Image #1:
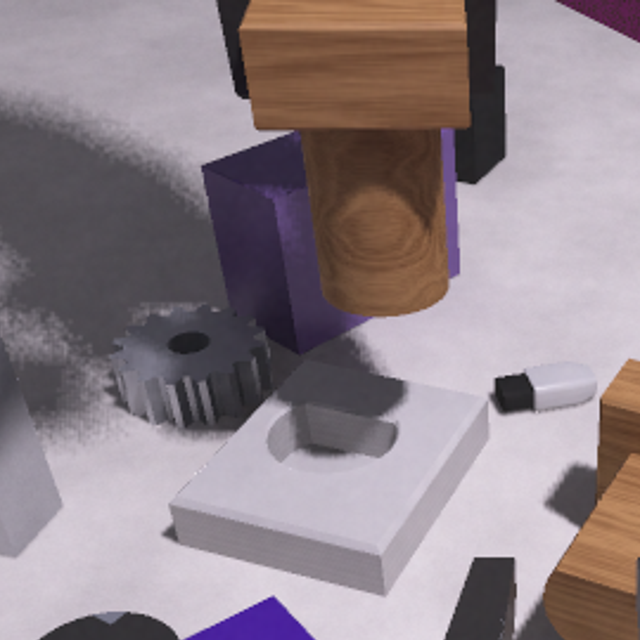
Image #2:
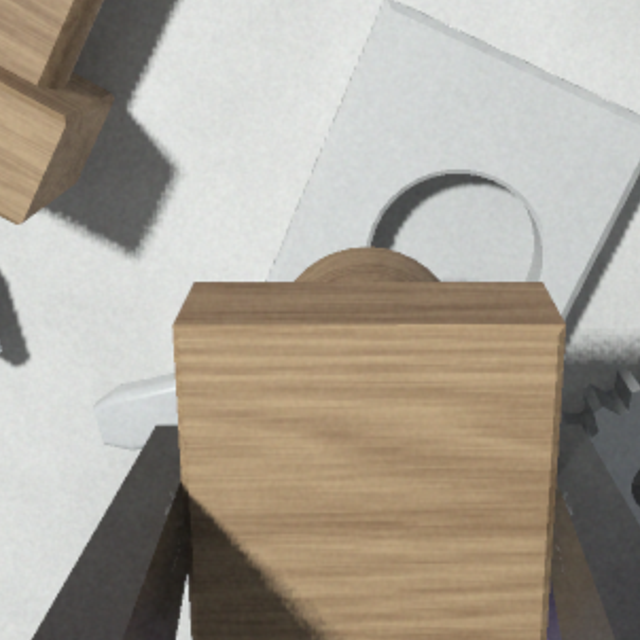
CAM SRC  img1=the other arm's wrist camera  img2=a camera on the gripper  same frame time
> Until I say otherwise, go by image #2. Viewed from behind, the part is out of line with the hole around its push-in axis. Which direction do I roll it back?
Clockwise
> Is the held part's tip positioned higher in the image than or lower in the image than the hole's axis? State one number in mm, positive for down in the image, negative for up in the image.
4.2
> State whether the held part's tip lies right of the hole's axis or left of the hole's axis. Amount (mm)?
left, 19.3 mm
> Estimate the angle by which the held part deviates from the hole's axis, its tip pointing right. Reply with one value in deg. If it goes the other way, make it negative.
0
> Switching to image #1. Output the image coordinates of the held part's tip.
(385, 285)
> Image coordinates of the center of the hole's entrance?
(332, 431)
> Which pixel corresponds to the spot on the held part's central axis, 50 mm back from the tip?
(367, 94)
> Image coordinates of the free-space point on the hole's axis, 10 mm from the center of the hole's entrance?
(327, 403)
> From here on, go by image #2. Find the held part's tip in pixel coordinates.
(366, 339)
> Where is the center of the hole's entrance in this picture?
(456, 262)
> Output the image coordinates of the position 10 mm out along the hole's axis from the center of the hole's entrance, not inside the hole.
(459, 272)
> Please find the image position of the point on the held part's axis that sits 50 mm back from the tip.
(368, 441)
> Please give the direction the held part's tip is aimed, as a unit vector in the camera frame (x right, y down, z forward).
[-0.01, -0.37, 0.93]
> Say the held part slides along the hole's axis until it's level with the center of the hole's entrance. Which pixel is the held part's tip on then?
(365, 281)
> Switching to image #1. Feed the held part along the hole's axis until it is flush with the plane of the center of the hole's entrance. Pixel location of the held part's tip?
(399, 421)
